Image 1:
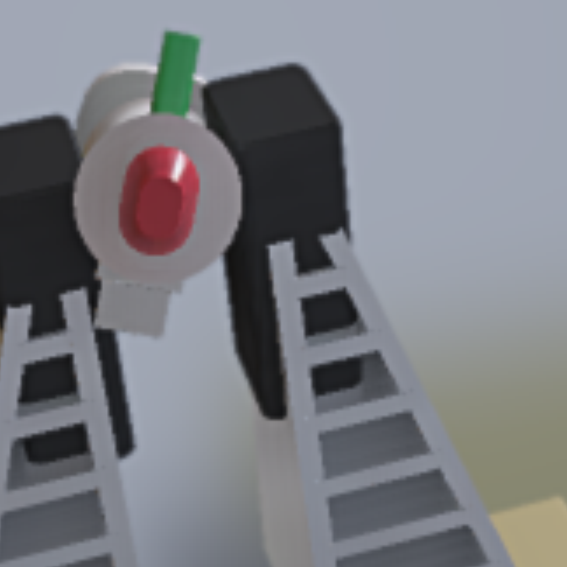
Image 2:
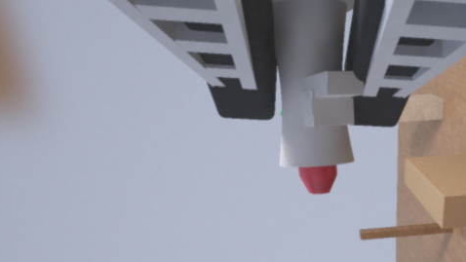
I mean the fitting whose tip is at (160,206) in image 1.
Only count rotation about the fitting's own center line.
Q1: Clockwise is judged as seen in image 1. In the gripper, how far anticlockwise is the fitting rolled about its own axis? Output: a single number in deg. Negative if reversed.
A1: -22
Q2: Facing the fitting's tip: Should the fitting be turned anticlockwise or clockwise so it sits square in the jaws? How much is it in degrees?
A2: anticlockwise, 22°
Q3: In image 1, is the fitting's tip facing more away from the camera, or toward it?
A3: toward
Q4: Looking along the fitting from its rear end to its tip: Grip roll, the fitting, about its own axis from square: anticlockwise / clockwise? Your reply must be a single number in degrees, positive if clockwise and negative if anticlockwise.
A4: -22
